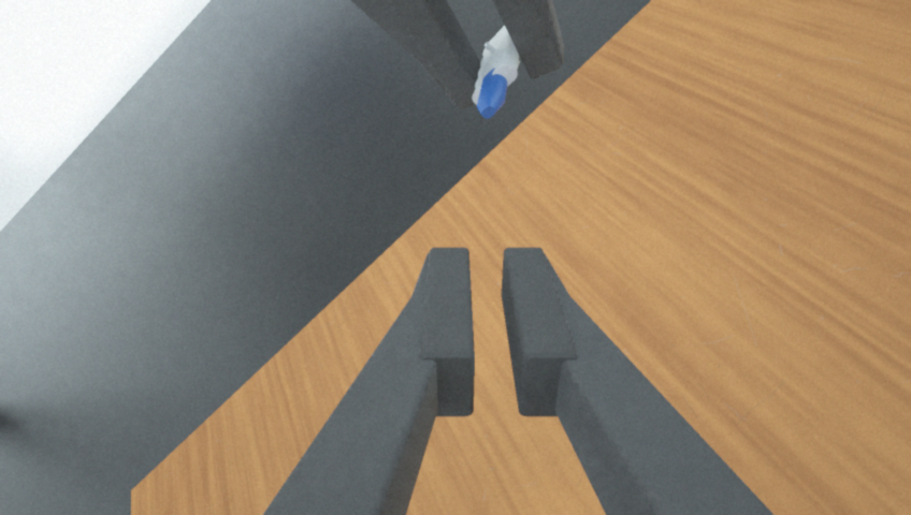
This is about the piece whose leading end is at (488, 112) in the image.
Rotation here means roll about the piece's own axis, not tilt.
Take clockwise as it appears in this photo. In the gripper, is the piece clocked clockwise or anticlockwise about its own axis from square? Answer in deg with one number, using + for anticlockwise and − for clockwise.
22
